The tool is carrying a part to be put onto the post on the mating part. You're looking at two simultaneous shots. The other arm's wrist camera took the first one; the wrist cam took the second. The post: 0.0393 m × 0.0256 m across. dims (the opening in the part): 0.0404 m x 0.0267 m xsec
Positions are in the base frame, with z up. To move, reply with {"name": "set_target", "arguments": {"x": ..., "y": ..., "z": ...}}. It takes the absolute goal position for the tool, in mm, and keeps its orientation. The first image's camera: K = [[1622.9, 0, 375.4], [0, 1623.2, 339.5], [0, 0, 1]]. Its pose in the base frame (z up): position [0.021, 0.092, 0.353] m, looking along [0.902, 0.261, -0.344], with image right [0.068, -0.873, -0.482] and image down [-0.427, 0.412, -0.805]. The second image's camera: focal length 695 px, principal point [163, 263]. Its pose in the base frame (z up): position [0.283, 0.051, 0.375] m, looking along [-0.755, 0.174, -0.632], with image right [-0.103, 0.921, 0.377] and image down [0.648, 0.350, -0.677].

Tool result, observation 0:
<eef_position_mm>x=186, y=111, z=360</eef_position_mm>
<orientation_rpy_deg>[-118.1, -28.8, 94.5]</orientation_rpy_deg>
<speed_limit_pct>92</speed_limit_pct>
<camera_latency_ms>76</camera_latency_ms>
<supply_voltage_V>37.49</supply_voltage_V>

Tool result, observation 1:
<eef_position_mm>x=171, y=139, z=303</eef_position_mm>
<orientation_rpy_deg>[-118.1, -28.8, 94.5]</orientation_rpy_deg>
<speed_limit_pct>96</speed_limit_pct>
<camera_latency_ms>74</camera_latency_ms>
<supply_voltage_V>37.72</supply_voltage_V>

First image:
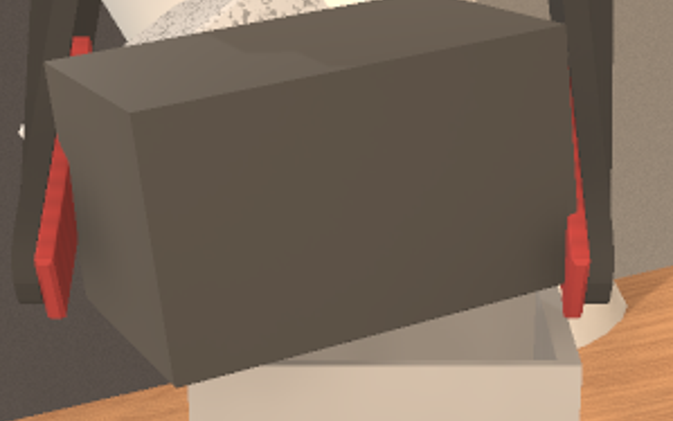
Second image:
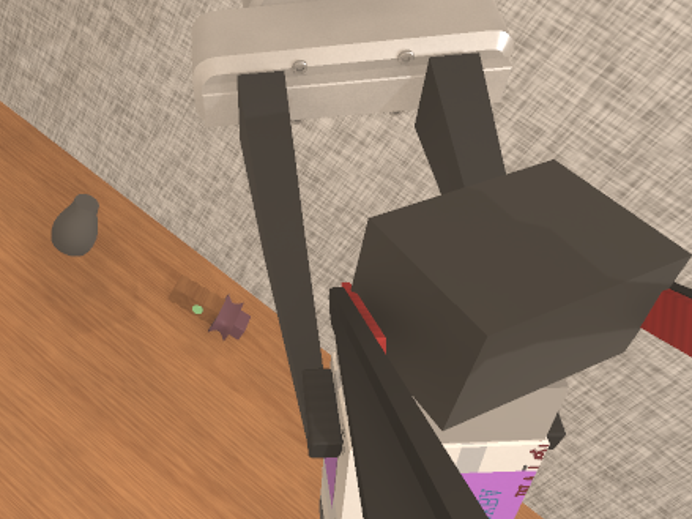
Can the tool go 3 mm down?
{"name": "set_target", "arguments": {"x": 171, "y": 139, "z": 300}}

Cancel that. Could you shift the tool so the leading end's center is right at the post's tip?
{"name": "set_target", "arguments": {"x": 170, "y": 135, "z": 298}}
